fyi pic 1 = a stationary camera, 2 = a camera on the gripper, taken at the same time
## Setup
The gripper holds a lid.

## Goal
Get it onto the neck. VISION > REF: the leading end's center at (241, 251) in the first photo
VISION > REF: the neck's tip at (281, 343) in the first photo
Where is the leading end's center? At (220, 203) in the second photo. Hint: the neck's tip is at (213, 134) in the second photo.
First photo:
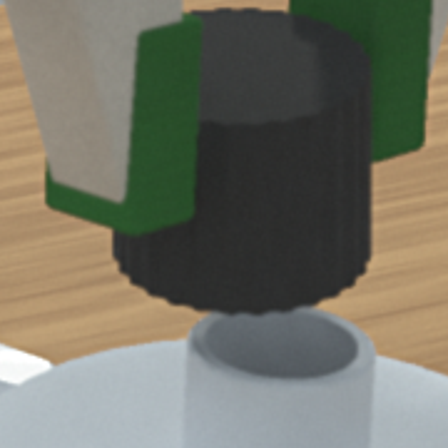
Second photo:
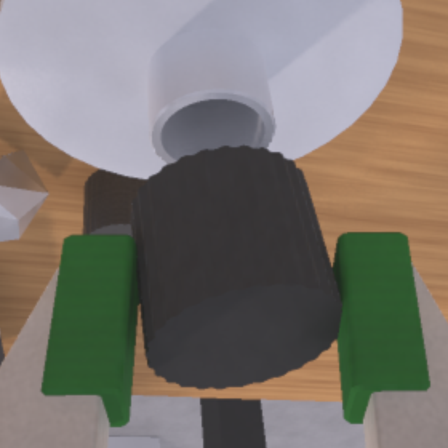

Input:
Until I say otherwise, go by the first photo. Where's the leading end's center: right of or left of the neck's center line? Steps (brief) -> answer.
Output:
Leading end at (241, 251), neck at (281, 343)
Gap along the axis ≈ 8.2 mm
Pushed straight on, it lands at (237, 324)
Its miss has a component of 44.9 px left
Scale that way ≈ 10.09 px/mm
Offset = 44.9 / 10.09 = 4.4 mm
So: Left
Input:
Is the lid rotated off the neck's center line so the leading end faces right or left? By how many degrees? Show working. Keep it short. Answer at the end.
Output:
Leading end at (241, 251)
20 mm back along its center line: (239, 73)
If it were straight, that would be at (250, 68)
The difference has a component of 11.0 px left
At about 10.26 px/mm, that's 11.0 / 10.26 = 1.1 mm
Its back end leans asin(1.1 / 20) = 3° that way, so its leading end points right
So: Right, 3°
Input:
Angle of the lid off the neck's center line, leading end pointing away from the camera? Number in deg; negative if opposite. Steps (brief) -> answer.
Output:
Leading end at (241, 251)
20 mm back along its center line: (239, 73)
If it were straight, that would be at (250, 68)
The difference has a component of 4.6 px closer to the camera
At about 4.07 px/mm, that's 4.6 / 4.07 = 1.1 mm
Its back end leans asin(1.1 / 20) = 3° that way, so its leading end points farther from the camera
So: 3
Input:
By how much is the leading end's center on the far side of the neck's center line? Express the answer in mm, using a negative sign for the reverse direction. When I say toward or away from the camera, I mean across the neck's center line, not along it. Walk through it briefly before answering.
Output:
The first photo: leading end at (241, 251), neck at (281, 343)
The second photo: leading end at (220, 203), neck at (213, 134)
Let g be the gap along the axis, d the offset away from the first photo's camera, and s the offset to the right in the first photo
s ≈ -4.4 mm
In the first photo it looks 8.8 mm out along the axis: 0.89 g + 0.46 d = 8.8
In the second photo it looks -0.1 mm across the axis (right is positive): -0.81 d - 0.59 s = -0.1
Solving: g = 8.2 mm, d = 3.3 mm
So: 3.3
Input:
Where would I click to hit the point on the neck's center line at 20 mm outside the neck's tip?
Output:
(291, 161)
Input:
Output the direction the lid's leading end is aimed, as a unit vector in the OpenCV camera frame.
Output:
[0.07, 0.93, 0.37]
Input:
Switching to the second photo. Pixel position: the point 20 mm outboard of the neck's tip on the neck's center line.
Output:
(225, 253)
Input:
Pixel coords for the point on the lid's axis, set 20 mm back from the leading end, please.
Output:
(246, 332)
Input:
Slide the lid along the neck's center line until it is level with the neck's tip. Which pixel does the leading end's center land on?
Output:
(215, 158)
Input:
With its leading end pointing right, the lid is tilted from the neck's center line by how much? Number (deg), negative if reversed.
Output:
-4
